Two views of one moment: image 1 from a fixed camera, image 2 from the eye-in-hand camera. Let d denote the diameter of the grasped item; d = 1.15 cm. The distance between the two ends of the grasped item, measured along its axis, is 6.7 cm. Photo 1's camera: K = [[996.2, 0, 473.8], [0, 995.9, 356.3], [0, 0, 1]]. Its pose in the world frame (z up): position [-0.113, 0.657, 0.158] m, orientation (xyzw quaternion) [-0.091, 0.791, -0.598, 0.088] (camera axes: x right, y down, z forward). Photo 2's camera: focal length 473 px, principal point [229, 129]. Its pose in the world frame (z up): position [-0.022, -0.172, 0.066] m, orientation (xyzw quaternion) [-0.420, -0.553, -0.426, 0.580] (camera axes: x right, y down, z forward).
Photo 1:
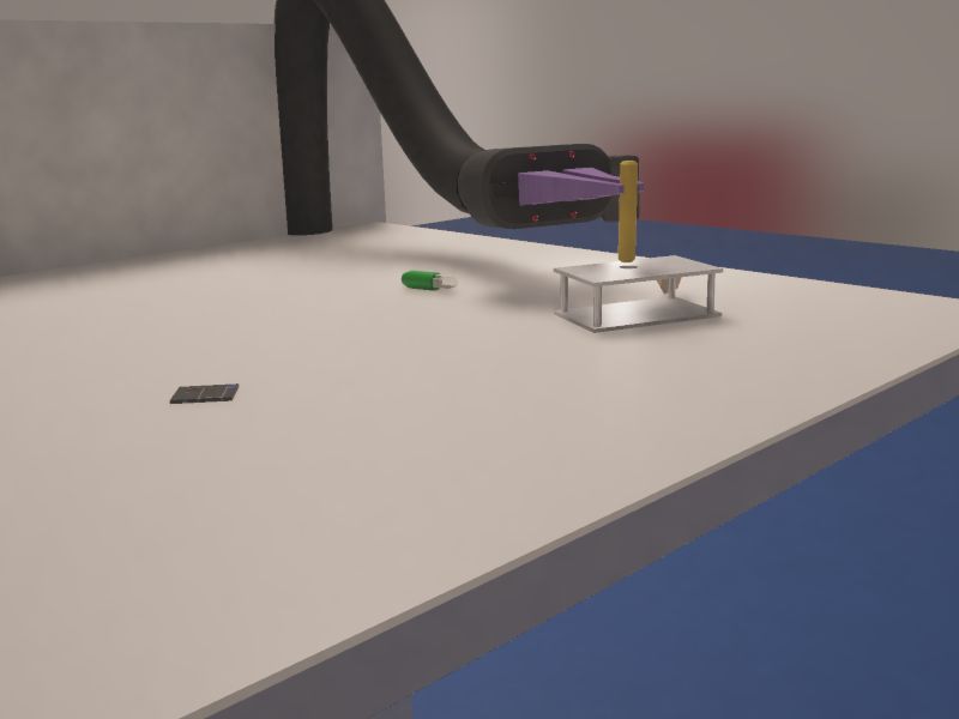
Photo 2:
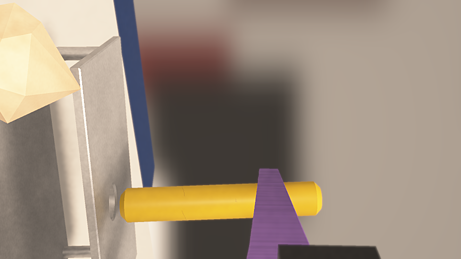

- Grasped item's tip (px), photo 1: [626, 262]
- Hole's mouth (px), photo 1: [628, 267]
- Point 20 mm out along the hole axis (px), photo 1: [628, 237]
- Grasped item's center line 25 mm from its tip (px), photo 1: [627, 224]
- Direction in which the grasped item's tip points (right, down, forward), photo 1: [0.01, 0.97, 0.25]
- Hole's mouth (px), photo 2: [113, 201]
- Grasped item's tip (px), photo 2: [122, 205]
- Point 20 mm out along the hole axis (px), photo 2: [172, 200]
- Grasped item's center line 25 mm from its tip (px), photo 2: [196, 202]
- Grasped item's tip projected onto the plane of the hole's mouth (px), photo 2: [112, 205]
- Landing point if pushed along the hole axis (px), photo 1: [626, 266]

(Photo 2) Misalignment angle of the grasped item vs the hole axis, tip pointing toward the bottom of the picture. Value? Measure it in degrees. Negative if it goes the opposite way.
1

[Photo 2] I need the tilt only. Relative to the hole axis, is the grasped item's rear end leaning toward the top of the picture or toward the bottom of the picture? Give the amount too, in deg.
1° up

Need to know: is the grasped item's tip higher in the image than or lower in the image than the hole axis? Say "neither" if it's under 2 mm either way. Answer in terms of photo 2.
neither

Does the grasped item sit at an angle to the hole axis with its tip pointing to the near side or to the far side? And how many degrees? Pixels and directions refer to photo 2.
1° to the far side
